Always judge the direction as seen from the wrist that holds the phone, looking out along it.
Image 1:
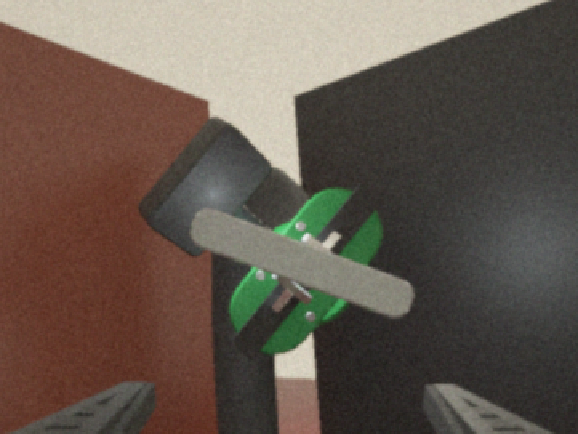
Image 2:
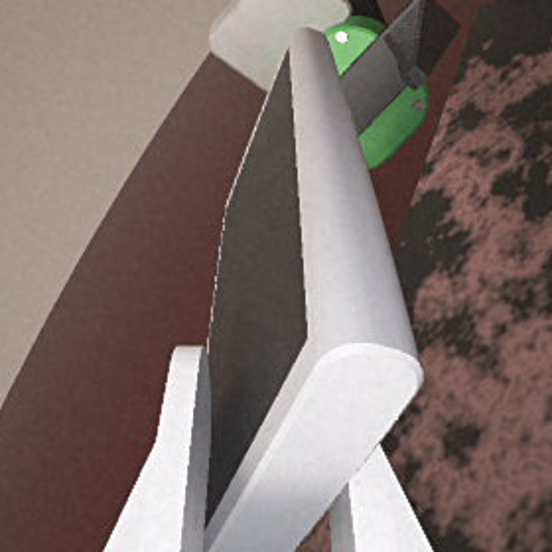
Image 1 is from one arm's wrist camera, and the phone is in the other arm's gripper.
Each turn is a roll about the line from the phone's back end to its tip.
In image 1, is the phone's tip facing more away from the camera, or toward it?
Toward
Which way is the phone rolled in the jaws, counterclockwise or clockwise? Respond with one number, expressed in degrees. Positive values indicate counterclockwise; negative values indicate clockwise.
-19
